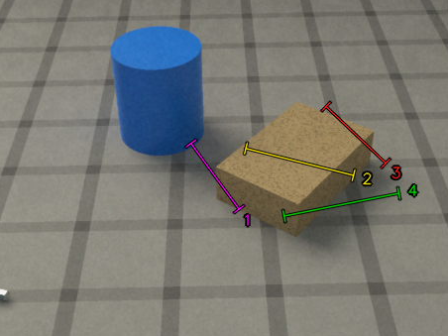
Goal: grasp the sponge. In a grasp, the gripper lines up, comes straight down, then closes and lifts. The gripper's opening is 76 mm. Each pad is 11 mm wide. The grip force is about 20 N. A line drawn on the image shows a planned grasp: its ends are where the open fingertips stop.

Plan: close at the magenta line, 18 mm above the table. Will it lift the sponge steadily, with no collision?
No.
